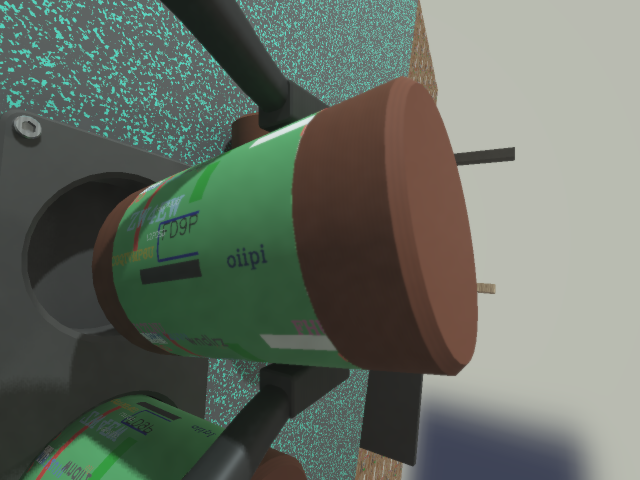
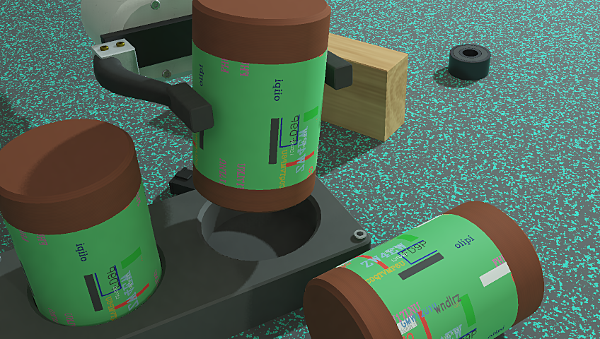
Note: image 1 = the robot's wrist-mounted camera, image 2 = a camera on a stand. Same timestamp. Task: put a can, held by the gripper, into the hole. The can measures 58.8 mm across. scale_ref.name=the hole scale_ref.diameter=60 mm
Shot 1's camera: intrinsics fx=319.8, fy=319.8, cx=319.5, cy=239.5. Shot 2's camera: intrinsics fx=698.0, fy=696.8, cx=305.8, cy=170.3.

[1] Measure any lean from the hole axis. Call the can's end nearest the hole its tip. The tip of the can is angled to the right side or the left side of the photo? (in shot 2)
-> It is angled to the left side.
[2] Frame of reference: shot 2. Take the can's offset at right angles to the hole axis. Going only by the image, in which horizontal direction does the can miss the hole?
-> Leftward
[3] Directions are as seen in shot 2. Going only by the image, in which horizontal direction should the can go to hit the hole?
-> Rightward
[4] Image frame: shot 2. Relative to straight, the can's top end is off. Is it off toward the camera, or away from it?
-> away
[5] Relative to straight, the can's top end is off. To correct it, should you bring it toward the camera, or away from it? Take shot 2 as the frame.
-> toward
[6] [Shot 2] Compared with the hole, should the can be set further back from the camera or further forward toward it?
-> Further back
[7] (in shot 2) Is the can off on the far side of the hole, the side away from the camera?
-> No
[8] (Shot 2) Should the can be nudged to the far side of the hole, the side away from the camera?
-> Yes
